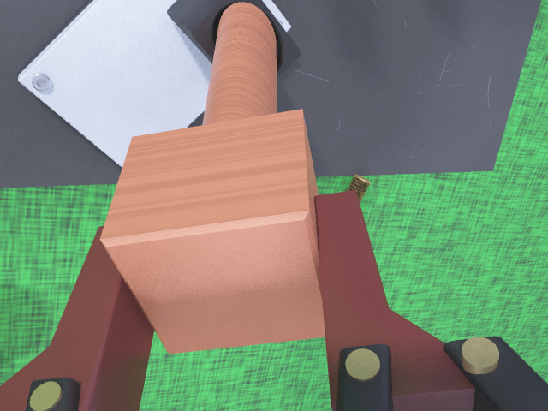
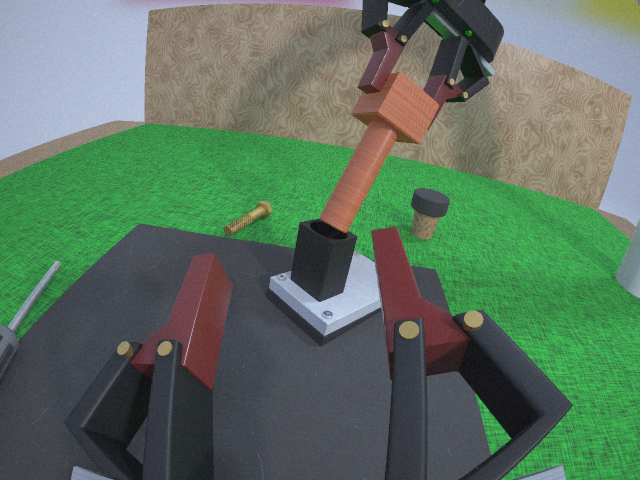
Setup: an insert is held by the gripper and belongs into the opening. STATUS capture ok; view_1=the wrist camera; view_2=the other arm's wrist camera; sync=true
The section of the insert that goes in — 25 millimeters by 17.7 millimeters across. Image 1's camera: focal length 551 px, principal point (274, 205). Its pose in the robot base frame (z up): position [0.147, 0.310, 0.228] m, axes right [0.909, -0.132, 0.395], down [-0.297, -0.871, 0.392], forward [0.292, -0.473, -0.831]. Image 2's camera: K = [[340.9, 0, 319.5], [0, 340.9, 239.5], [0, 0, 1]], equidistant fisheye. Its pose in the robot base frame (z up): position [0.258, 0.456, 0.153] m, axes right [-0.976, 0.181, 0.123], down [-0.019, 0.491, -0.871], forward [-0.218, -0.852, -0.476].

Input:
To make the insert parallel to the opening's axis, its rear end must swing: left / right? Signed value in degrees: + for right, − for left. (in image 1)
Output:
19
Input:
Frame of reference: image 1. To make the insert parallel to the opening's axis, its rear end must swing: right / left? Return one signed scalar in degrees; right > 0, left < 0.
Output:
19
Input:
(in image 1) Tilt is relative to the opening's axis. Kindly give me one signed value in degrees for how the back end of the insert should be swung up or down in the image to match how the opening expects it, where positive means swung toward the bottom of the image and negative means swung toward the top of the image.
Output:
-15°
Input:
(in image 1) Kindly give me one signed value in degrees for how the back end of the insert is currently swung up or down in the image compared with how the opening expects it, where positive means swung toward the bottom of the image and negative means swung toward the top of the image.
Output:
+15°
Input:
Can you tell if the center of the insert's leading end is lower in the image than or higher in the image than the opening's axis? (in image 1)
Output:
higher
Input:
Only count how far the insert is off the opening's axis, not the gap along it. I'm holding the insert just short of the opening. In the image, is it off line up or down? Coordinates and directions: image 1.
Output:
up
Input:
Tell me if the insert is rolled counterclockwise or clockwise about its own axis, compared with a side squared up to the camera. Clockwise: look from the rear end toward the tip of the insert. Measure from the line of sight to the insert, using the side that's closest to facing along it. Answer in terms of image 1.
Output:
counterclockwise
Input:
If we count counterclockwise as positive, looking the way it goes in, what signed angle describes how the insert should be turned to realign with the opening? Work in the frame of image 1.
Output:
25°
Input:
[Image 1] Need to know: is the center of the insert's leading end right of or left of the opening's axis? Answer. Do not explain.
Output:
left
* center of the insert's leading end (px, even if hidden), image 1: (247, 39)
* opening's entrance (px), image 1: (248, 43)
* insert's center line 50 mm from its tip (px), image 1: (240, 134)
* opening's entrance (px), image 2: (328, 229)
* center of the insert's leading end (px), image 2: (332, 225)
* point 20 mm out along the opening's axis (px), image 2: (334, 199)
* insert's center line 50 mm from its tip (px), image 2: (370, 154)
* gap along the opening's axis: 3.9 mm
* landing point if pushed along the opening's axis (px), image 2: (331, 231)
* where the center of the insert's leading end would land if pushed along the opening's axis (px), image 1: (243, 37)
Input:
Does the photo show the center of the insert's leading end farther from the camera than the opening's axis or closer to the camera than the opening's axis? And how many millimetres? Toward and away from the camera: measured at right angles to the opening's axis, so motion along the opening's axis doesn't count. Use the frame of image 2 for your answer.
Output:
closer, 1.7 mm
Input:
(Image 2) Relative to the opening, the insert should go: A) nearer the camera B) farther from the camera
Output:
B
